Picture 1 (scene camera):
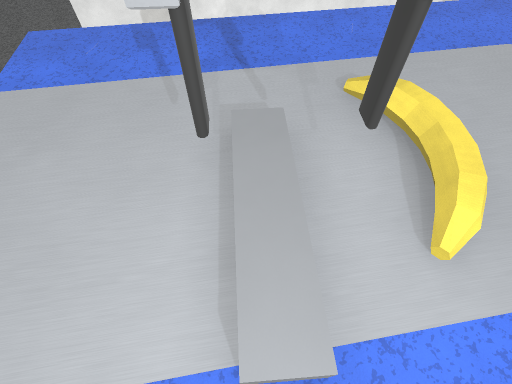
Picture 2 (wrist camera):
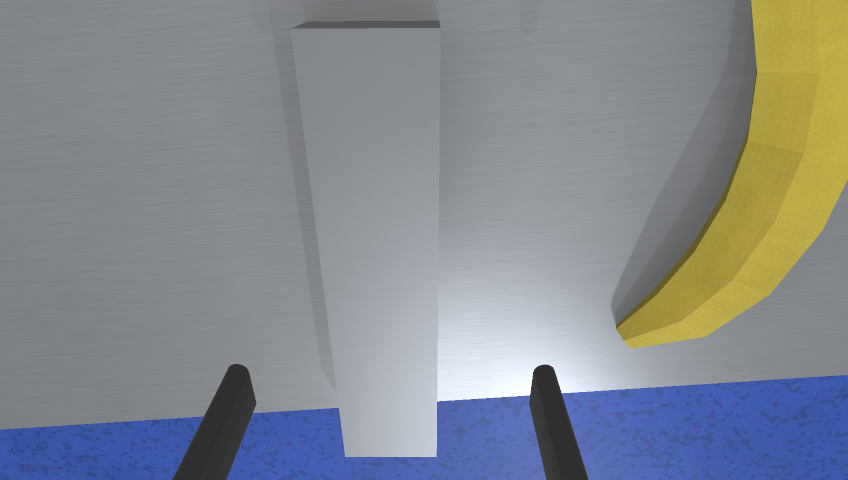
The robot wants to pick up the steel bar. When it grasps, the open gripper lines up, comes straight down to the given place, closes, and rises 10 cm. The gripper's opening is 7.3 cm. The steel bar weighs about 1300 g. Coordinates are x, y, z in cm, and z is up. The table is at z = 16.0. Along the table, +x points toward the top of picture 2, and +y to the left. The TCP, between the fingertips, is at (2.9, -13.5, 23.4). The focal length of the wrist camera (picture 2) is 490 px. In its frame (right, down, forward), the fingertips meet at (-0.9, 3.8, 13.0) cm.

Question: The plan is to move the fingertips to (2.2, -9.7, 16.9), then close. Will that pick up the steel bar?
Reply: No.

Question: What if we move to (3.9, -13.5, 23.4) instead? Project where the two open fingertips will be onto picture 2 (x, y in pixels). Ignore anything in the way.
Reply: (248, 355) and (534, 356)
